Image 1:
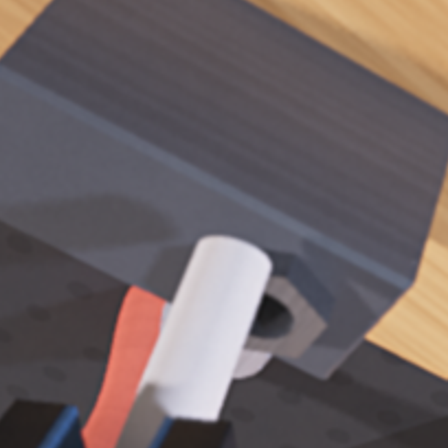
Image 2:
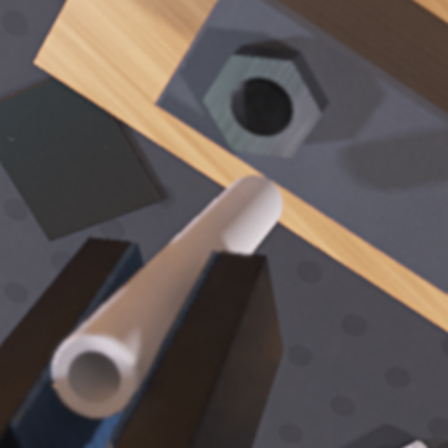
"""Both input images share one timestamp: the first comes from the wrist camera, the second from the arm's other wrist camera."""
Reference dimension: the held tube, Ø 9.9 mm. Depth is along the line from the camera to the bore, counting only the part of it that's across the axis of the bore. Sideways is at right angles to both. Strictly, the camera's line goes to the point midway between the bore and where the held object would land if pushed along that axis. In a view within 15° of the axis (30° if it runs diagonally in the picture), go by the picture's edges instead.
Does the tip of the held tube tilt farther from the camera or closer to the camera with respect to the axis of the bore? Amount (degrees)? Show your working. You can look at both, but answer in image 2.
Tip at [254, 202]
50 mm back along its center line: [107, 362]
If it were straight, that would be at [98, 440]
The difference has a component of 60.8 px closer to the camera
At about 6.54 px/mm, that's 60.8 / 6.54 = 9.3 mm
Its back end leans asin(9.3 / 50) = 11° that way, so its tip points farther from the camera
=> farther, 11 degrees

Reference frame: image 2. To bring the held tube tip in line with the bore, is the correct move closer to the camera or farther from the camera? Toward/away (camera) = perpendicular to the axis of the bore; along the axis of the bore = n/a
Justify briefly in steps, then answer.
Image 2: tip at [254, 202], bore at [261, 107]
Image 1: tip at [234, 257], bore at [257, 314]
Let g be the gap along the axis, d the offset away from image 2's camera, and s the offset to the right in image 2
s ≈ 8.5 mm
In image 2 it looks 13.5 mm out along the axis: 0.55 g + 0.84 d - 0.04 s = 13.5
In image 1 it looks -5.8 mm out along the axis: 0.83 g - 0.55 d - 0.1 s = -5.8
Solving: g = 3.5 mm, d = 14.2 mm
=> closer

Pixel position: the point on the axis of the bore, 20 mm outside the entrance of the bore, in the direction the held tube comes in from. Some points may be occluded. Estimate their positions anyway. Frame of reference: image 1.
[205, 436]

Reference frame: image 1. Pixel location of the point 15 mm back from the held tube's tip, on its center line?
[193, 362]

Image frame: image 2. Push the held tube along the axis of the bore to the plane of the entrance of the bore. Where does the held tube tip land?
[261, 191]

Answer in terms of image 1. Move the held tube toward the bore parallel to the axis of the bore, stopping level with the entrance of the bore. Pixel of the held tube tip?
[243, 237]

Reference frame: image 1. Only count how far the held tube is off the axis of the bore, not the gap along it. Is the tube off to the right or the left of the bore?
It's off to the left.

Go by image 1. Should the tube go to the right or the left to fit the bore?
It should go to the right.
